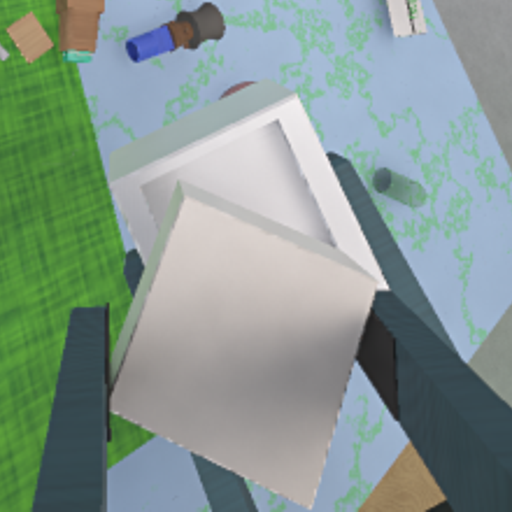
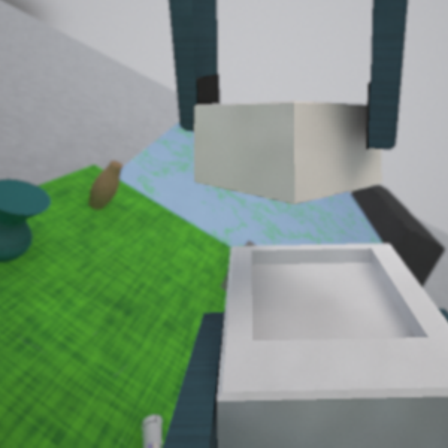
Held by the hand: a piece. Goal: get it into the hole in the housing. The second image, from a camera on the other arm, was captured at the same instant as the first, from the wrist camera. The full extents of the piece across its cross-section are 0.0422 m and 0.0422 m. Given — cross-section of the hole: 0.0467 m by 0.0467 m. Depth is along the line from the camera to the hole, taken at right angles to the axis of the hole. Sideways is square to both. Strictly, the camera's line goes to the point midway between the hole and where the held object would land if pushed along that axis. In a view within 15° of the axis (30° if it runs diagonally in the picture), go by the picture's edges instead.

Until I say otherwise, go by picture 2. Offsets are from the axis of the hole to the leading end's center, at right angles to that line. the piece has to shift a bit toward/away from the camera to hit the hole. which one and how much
away, 2 mm
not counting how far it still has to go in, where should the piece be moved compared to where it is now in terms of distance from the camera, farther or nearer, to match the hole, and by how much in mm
farther, 2 mm
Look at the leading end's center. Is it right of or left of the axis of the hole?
left
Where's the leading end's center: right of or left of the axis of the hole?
left
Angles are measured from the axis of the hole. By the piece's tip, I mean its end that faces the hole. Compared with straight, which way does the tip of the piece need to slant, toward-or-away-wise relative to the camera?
Away from the camera
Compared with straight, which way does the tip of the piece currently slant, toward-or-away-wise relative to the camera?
Toward the camera
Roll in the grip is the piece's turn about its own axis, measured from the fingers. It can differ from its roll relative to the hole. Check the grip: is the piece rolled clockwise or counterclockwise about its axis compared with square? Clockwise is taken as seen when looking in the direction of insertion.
clockwise
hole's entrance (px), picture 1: x=242, y=224
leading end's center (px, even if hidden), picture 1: x=228, y=301
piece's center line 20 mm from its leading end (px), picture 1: x=240, y=334
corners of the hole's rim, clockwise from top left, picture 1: x=138, y=186, x=278, y=118, x=346, y=263, x=205, y=335
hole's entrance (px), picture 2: x=323, y=285
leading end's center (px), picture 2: x=287, y=183
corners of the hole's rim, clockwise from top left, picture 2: x=251, y=250, x=371, y=248, x=428, y=337, x=252, y=340
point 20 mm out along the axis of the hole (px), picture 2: x=323, y=226
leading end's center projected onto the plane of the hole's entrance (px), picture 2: x=287, y=286
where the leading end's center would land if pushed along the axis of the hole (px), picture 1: x=207, y=243
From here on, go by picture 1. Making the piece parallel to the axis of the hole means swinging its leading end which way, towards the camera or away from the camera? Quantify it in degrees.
towards, 9°
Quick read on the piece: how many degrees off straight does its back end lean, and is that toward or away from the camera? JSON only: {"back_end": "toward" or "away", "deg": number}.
{"back_end": "toward", "deg": 9}
